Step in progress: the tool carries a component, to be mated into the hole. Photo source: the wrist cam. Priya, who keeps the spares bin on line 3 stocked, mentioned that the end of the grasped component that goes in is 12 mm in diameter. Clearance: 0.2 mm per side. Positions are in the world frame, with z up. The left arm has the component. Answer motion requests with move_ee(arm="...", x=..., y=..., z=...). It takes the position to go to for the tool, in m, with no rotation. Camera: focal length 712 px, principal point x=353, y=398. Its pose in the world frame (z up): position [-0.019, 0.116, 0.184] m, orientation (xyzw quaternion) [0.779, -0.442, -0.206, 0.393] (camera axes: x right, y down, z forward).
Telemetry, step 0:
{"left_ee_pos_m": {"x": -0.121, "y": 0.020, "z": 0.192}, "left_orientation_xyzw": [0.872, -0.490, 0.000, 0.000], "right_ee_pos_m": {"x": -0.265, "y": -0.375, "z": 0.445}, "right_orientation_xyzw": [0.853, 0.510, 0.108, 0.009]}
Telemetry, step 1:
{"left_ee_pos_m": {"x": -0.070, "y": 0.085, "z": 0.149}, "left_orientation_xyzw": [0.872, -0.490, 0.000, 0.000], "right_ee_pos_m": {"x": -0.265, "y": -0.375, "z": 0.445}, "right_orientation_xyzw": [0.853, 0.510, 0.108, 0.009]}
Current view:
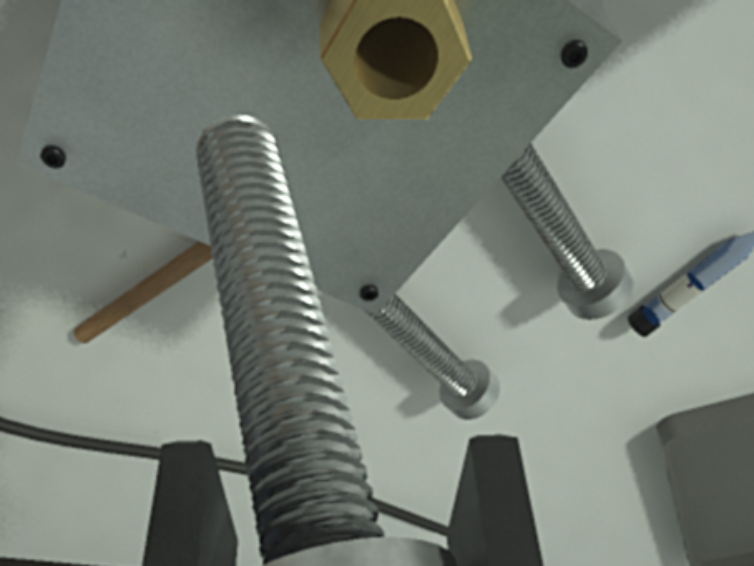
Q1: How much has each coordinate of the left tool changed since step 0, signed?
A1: {"x": 0.051, "y": 0.065, "z": -0.043}
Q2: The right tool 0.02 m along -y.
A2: move_ee(arm="right", x=-0.265, y=-0.395, z=0.445)
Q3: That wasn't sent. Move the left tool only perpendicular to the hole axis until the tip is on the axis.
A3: move_ee(arm="left", x=-0.052, y=0.068, z=0.149)
